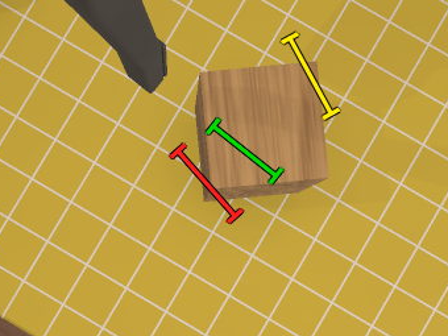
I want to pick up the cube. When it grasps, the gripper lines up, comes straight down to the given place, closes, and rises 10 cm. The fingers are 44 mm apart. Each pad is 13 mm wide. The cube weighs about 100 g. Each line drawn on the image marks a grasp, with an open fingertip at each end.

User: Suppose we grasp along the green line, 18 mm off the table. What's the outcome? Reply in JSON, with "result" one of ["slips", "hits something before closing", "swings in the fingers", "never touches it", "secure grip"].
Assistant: {"result": "hits something before closing"}
